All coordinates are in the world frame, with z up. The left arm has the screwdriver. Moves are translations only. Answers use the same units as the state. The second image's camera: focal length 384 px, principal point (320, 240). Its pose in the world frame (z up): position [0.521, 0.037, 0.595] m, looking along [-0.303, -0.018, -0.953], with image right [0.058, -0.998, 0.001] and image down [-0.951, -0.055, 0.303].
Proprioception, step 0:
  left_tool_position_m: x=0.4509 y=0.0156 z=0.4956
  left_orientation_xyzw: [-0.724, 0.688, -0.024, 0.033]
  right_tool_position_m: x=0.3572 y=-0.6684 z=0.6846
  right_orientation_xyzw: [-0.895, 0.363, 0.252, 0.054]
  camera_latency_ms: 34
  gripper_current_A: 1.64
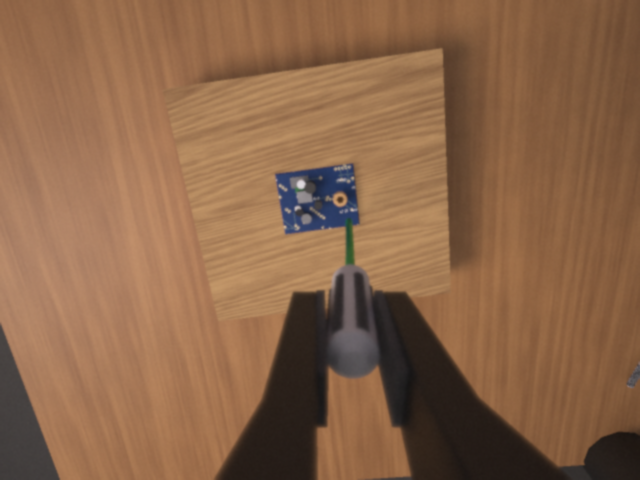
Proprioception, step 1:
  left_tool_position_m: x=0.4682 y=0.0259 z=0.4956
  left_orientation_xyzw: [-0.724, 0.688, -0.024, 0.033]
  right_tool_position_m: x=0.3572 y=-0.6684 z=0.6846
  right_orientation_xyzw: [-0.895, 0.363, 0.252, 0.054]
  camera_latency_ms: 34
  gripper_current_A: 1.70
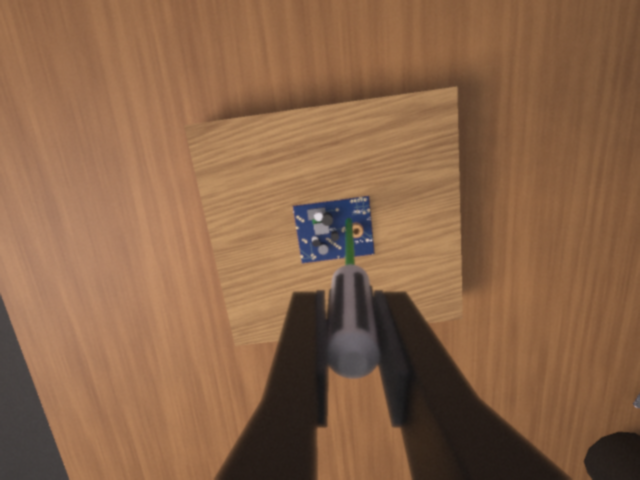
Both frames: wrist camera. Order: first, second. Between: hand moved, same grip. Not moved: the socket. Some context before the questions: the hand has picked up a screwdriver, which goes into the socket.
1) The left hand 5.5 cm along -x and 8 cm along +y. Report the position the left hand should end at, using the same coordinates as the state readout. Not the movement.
x=0.4132 y=0.1059 z=0.4956

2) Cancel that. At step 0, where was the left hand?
x=0.4509 y=0.0156 z=0.4956
